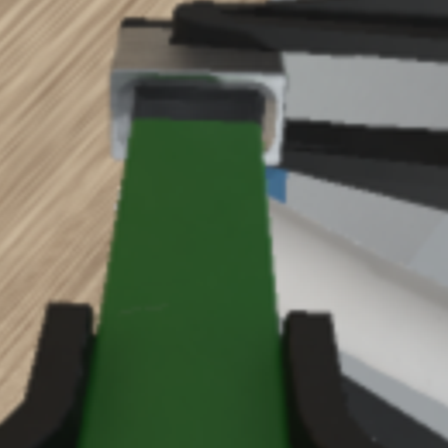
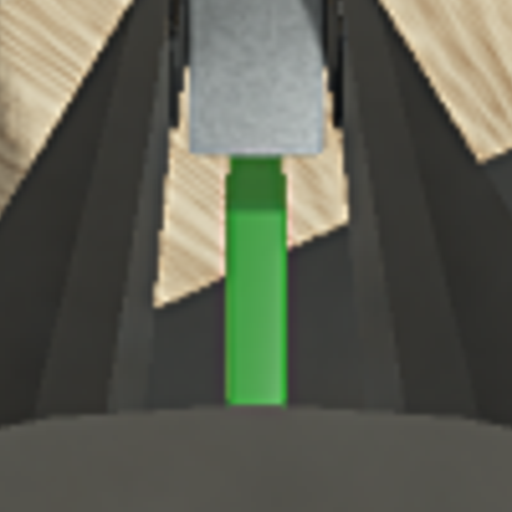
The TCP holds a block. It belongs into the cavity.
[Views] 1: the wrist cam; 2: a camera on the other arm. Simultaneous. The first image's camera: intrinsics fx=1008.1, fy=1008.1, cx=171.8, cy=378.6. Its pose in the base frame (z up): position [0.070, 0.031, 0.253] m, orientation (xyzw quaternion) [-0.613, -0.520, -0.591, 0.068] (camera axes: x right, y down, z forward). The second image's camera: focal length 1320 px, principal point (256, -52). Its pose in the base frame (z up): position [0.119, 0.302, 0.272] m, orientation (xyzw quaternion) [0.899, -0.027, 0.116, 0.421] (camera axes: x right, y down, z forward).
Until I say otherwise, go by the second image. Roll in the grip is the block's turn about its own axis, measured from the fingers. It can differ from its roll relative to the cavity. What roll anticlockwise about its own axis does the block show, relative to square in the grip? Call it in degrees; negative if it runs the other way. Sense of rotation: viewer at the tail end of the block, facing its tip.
0
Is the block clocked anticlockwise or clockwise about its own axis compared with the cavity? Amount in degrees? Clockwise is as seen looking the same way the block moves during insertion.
0 deg
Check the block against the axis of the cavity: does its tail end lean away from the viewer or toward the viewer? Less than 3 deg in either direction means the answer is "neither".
neither
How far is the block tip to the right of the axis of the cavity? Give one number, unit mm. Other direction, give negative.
0.0
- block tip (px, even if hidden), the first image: (195, 140)
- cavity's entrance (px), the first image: (196, 119)
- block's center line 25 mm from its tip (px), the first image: (192, 216)
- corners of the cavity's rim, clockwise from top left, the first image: (127, 89), (267, 93), (262, 148), (128, 144)
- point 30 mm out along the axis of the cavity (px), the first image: (193, 205)
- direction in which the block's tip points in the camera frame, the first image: [0.03, -0.60, 0.80]
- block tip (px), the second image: (256, 165)
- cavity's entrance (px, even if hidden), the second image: (256, 104)
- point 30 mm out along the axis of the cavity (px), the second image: (256, 316)
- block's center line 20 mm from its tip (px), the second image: (256, 304)
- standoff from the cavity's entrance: 8.3 mm
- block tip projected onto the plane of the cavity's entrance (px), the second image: (256, 104)
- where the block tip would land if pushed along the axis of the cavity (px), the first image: (196, 119)
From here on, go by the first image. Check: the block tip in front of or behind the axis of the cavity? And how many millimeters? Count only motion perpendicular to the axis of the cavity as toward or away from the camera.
0.0 mm
